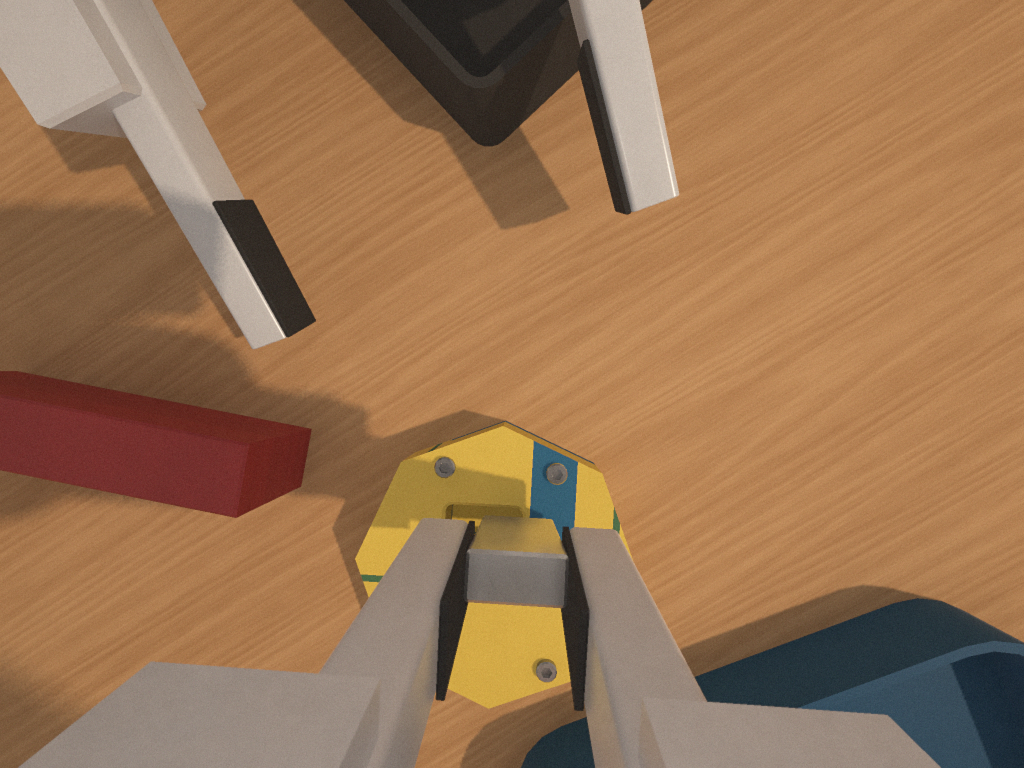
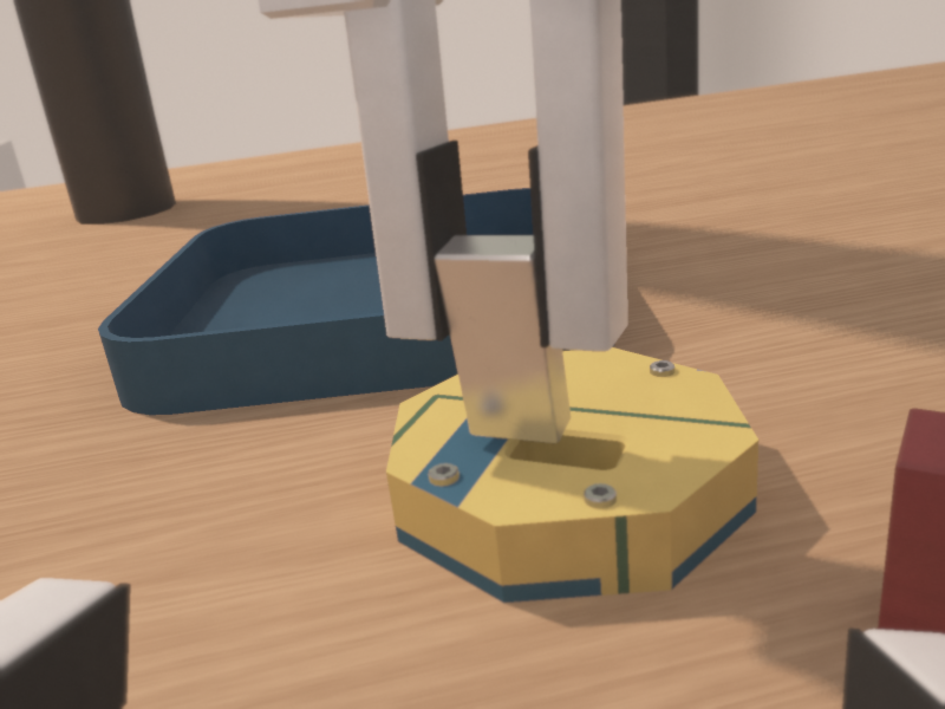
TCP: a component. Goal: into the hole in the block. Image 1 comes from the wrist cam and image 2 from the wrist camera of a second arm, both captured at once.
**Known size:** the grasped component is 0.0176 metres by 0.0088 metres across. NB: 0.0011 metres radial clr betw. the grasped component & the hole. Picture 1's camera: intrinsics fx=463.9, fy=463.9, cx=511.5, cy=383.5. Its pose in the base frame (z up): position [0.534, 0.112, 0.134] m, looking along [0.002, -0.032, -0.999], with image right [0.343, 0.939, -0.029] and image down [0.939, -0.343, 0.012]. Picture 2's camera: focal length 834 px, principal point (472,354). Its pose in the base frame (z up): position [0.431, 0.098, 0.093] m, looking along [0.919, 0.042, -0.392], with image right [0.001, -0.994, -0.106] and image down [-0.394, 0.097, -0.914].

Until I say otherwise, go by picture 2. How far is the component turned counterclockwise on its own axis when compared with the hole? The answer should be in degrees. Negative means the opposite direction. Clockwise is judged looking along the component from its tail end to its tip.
0

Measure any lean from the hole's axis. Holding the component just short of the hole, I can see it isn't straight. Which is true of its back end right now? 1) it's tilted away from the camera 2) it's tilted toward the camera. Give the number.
2

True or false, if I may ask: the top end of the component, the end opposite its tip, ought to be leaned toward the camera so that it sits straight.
False

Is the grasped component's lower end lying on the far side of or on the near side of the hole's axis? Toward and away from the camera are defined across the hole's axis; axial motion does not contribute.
Far side

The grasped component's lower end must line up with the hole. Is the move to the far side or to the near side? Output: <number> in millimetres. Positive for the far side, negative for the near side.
-3.2
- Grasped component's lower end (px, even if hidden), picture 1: (517,534)
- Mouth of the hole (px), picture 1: (482,528)
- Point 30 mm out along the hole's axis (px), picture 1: (468,579)
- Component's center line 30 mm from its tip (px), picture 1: (516,567)
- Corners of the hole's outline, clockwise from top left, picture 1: (445,504), (522,509), (520,552), (443,547)
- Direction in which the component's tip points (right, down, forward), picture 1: [0.02, 0.12, 0.99]
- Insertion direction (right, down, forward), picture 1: [0.03, -0.01, 1.00]
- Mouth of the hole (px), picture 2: (567,446)
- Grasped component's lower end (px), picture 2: (520,427)
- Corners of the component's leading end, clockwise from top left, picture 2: (487,411), (568,419), (556,443), (473,435)
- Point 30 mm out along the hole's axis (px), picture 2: (556,293)
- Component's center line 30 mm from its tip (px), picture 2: (497,284)
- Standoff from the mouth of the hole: 3.1 mm
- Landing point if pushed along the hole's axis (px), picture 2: (522,441)
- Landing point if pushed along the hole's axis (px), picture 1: (517,530)
